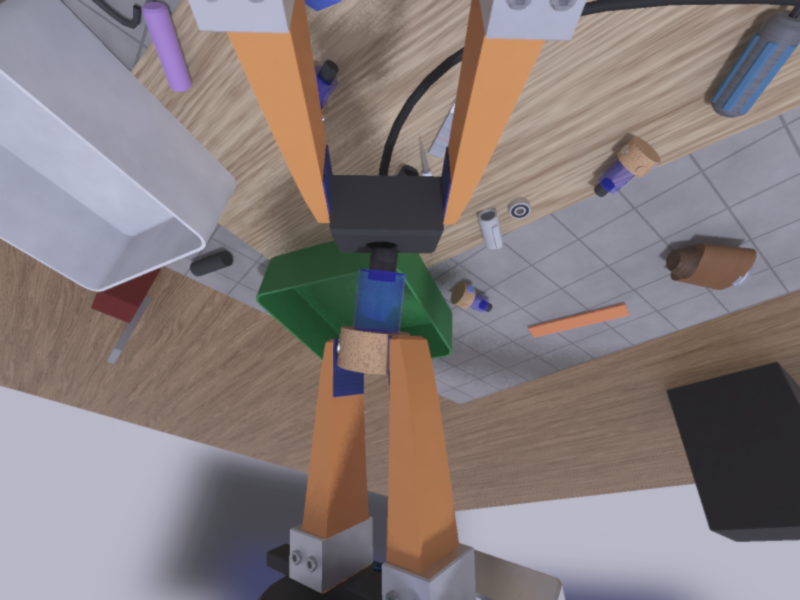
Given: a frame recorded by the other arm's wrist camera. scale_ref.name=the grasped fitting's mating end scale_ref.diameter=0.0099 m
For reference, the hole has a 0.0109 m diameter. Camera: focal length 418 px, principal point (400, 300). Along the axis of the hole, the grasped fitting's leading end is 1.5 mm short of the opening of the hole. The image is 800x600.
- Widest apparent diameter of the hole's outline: 30 px
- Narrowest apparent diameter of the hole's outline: 8 px
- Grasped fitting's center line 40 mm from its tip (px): (372, 360)
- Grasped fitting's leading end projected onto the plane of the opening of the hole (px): (384, 245)

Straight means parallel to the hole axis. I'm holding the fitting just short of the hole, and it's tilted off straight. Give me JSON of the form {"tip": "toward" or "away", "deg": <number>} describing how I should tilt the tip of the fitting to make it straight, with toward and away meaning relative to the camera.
{"tip": "away", "deg": 9}

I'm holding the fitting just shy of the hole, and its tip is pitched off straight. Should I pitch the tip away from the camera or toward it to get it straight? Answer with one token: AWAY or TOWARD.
AWAY

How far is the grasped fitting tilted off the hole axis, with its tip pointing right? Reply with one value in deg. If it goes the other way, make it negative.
+6

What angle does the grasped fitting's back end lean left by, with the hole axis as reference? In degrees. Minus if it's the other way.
+6
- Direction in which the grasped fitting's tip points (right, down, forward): [0.11, -0.99, 0.01]
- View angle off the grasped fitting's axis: 83°
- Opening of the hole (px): (381, 246)
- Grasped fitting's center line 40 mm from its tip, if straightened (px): (384, 362)
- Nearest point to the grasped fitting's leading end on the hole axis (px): (381, 250)

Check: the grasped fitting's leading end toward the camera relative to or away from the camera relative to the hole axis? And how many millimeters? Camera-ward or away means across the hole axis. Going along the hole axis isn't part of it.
Toward, 0.9 mm

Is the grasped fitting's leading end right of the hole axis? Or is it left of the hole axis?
Right

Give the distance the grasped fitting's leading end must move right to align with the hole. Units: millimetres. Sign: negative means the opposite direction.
-1.2
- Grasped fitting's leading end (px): (384, 249)
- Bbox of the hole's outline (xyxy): [366, 241, 396, 250]
